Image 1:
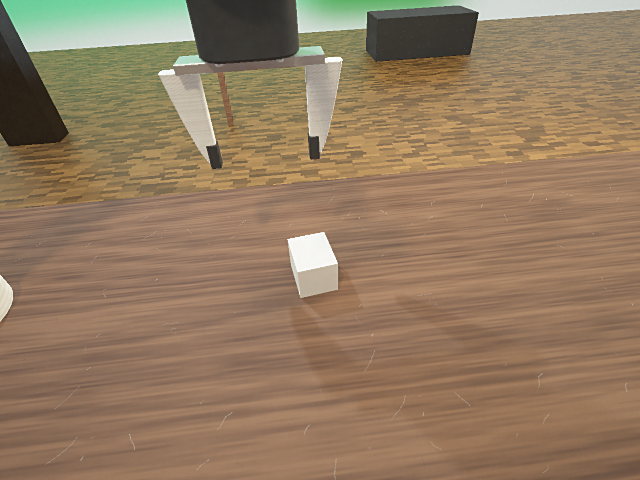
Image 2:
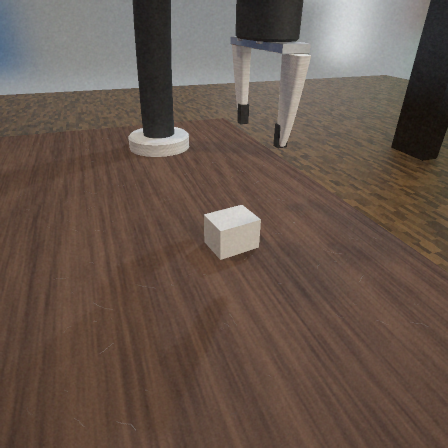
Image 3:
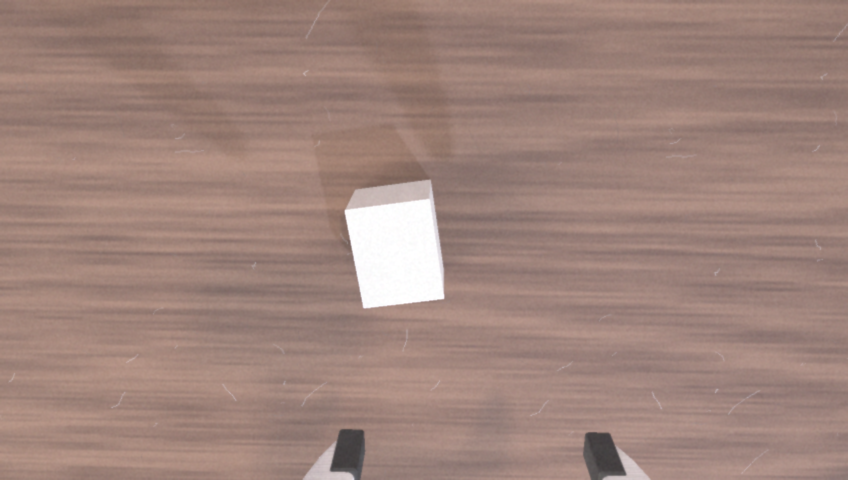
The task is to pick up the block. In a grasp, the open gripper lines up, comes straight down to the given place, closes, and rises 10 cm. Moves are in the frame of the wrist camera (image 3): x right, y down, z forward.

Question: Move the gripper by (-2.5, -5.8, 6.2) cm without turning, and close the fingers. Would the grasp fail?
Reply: No.
